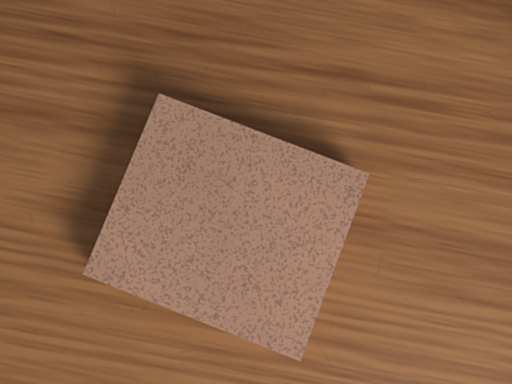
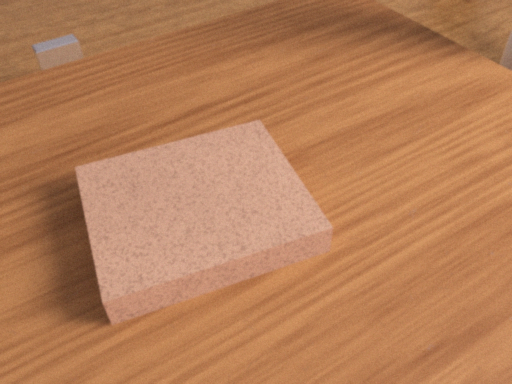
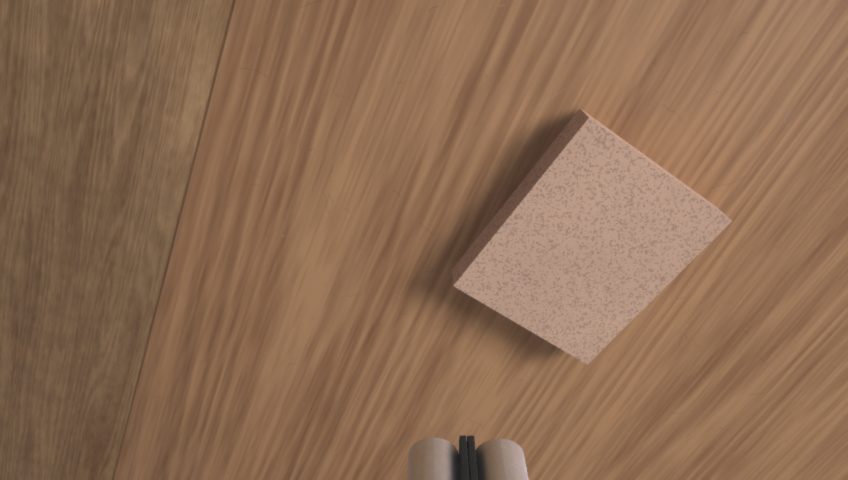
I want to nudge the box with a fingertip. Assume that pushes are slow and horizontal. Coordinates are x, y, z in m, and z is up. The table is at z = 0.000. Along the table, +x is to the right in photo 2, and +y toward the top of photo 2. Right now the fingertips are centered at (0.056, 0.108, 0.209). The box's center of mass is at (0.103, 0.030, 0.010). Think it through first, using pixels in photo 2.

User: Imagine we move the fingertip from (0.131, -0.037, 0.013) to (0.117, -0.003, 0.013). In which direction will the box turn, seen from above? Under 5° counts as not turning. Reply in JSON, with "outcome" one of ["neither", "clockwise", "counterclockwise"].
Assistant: Center of mass: (196, 207)
Path: (241, 301) to (217, 246)
Looking along the push, its line passes 0.001 m right of the center of mass.
That leaves almost no lever to turn it.
Answer: {"outcome": "neither"}
